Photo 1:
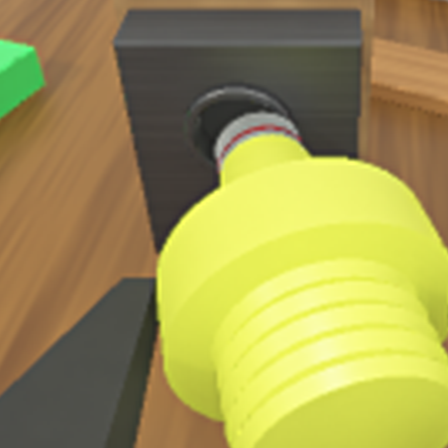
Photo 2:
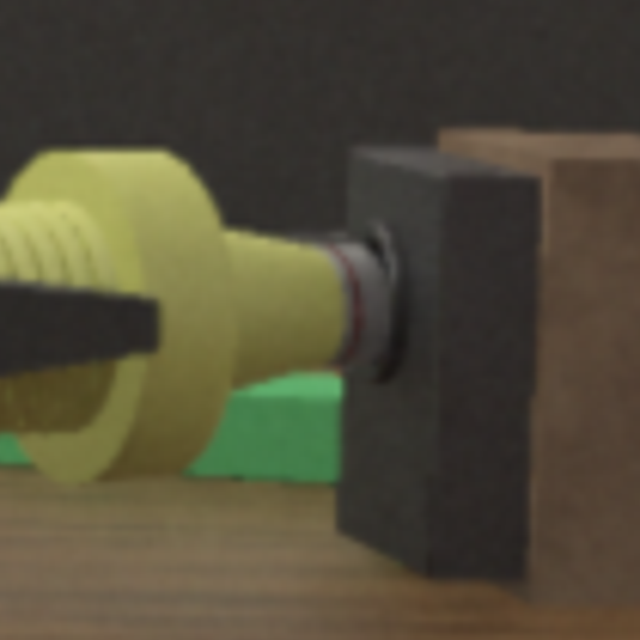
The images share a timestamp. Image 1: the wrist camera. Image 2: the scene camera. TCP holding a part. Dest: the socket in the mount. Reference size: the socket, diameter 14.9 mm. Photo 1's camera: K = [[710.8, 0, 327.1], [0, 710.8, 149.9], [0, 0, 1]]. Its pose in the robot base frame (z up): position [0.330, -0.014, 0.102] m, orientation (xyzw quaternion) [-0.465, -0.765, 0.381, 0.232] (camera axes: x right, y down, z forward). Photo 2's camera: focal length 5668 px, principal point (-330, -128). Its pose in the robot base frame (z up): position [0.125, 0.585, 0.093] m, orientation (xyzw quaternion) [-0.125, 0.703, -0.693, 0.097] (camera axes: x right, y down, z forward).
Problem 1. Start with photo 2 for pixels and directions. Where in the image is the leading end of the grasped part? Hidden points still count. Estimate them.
(360, 306)
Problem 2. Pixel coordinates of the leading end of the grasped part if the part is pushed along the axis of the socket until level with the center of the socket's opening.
(377, 306)
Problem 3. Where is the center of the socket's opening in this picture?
(369, 301)
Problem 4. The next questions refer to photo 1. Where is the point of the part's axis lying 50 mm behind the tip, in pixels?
(344, 411)
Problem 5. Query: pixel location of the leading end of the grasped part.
(257, 146)
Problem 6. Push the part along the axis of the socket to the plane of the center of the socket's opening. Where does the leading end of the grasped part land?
(258, 139)
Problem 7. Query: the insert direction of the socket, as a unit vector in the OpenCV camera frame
[0.00, -0.60, 0.80]
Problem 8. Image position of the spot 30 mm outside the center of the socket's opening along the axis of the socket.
(216, 270)
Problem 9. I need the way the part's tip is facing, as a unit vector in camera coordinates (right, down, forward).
[-0.27, -0.60, 0.75]
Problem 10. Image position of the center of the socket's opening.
(239, 137)
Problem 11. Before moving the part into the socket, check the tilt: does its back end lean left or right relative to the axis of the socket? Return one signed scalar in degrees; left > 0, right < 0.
-16
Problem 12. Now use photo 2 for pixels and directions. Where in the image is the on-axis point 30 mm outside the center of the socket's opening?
(120, 296)
